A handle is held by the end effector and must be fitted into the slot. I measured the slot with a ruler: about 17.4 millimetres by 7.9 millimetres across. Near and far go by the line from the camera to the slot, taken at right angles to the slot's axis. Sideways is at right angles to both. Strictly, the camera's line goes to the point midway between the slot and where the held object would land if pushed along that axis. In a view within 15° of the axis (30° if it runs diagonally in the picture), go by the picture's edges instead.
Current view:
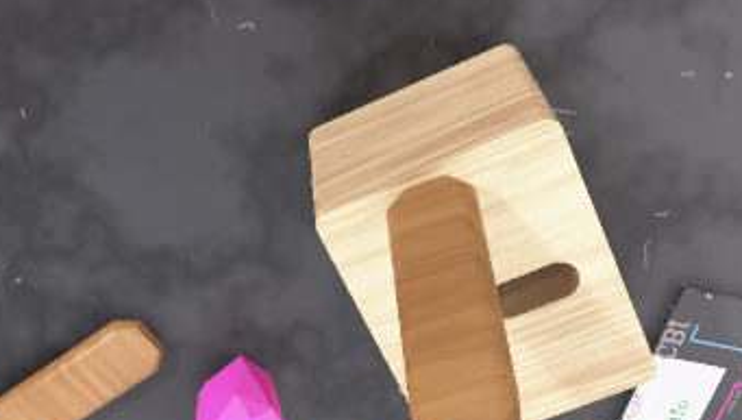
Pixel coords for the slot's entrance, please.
(532, 291)

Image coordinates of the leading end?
(428, 188)

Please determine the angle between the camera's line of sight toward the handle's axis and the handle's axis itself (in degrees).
43.3

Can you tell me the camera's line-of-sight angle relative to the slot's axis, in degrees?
34.0

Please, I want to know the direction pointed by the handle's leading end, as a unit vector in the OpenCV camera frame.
[0.01, -0.71, 0.70]

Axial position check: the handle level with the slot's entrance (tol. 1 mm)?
Yes

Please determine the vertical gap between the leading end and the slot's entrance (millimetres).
1.0

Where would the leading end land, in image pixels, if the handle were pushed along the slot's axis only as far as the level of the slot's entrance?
(427, 186)

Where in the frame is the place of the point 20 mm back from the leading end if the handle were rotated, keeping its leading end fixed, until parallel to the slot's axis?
(444, 246)

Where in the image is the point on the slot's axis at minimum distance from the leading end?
(533, 293)

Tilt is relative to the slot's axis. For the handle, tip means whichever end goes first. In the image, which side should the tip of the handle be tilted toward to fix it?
Left

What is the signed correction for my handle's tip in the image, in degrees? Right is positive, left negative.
-5.2°

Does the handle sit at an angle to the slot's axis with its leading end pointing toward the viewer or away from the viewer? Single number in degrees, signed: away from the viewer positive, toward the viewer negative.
-15.2

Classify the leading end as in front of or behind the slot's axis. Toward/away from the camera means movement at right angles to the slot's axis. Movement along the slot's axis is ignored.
In front
